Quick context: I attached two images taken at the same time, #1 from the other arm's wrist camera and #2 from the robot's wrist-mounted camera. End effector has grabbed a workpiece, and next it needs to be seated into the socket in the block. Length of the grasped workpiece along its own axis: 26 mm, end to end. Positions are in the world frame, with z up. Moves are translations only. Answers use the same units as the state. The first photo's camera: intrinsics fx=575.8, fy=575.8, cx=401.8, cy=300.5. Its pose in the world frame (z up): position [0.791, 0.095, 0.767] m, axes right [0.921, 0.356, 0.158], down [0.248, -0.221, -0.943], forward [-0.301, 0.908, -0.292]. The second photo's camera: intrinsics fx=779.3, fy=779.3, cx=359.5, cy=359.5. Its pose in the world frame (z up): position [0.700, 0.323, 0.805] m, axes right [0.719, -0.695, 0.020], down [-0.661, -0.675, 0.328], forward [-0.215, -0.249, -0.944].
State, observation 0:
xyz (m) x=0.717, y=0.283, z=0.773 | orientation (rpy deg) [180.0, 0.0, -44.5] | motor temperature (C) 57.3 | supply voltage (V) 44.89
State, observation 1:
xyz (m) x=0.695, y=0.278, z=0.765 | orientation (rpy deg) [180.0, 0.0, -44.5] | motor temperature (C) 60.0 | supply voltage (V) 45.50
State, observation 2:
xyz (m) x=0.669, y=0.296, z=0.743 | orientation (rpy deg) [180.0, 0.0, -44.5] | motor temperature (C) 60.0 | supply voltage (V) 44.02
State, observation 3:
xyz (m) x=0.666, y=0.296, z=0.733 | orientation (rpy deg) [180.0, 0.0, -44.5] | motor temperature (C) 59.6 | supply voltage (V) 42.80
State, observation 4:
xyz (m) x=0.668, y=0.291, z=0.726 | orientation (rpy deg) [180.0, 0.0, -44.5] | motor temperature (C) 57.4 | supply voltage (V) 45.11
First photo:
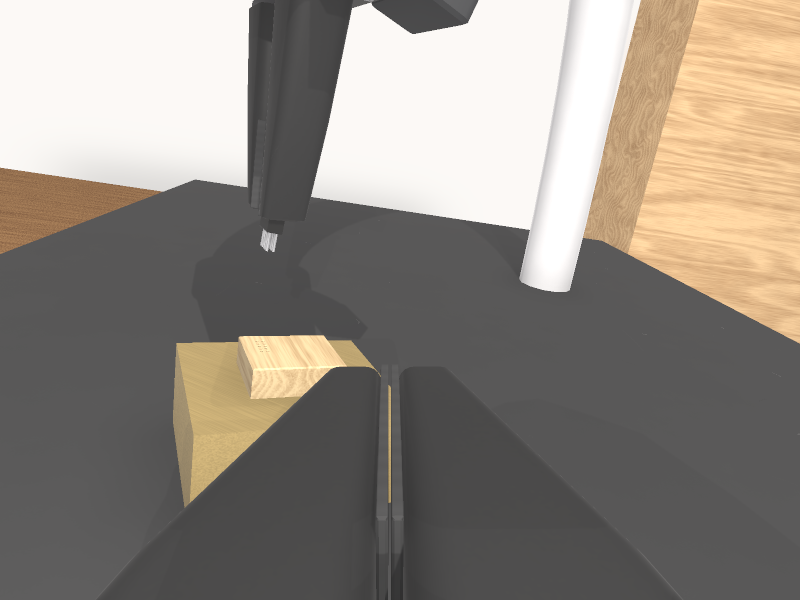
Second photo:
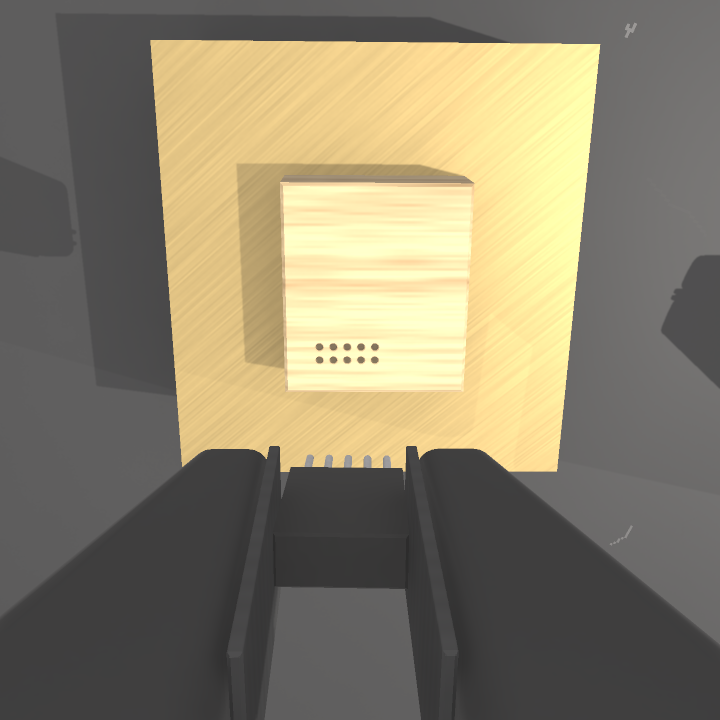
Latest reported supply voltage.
45.11 V
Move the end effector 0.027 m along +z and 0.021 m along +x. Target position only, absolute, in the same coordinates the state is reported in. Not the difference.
x=0.689, y=0.291, z=0.753
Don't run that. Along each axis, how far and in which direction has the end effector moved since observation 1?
x=-0.027, y=0.013, z=-0.039
